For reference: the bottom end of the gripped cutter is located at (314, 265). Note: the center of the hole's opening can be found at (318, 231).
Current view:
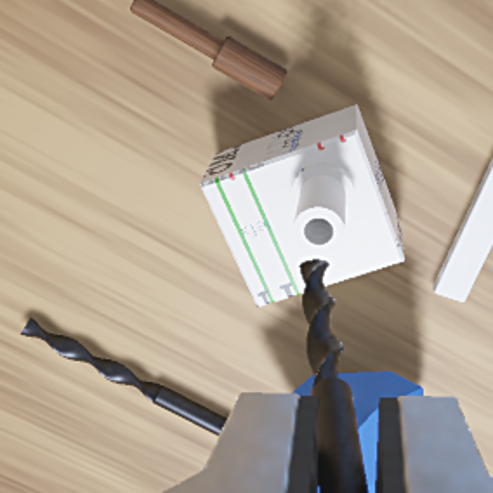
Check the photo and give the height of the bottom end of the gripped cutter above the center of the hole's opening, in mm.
15.8
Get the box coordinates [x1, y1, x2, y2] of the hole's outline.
[303, 217, 333, 245]
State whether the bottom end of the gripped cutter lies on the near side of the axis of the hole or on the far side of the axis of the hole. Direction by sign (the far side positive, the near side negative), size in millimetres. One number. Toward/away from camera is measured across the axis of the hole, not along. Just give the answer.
-0.2
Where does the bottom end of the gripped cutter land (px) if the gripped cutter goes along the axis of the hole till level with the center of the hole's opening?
(318, 230)
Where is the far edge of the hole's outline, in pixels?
(317, 245)
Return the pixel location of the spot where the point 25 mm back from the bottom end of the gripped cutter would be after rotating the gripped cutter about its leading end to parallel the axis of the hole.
(305, 335)
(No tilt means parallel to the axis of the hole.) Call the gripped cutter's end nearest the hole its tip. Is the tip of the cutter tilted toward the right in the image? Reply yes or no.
no
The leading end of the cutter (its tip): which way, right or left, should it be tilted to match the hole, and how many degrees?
Right, 6.2°
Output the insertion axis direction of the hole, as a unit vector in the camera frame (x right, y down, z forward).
[-0.01, -0.43, 0.90]
